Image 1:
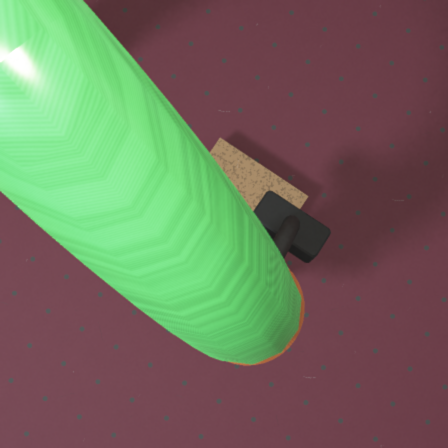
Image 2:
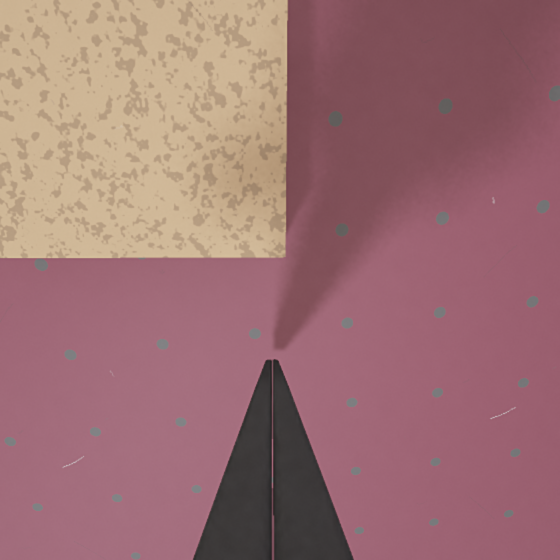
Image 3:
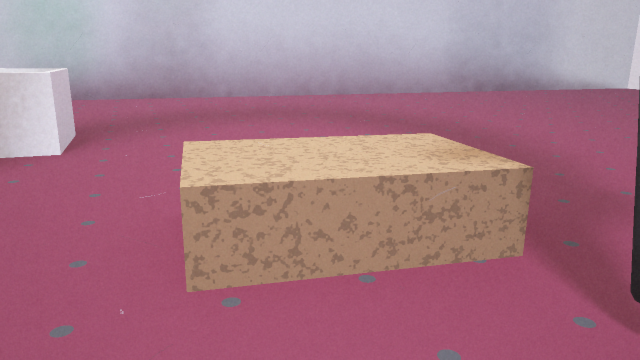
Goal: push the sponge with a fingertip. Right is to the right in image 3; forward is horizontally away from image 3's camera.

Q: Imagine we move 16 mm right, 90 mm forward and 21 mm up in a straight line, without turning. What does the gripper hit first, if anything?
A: Nothing
